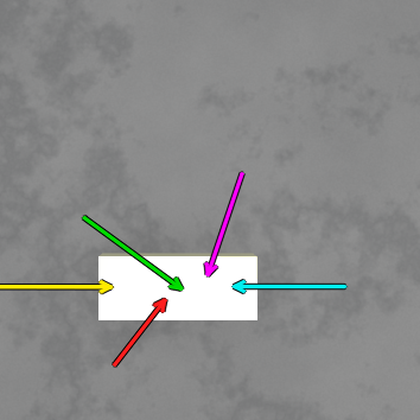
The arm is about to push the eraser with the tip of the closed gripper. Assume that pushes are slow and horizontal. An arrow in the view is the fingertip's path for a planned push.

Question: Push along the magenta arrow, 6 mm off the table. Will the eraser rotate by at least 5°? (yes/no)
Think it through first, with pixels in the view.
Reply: The push goes from (242, 173) to (208, 274).
In the view, it goes mostly down.
The center of mass is at (177, 285).
The push's line passes right of the center of mass.
Pushing down, right of the center of mass, turns it clockwise.
Answer: yes
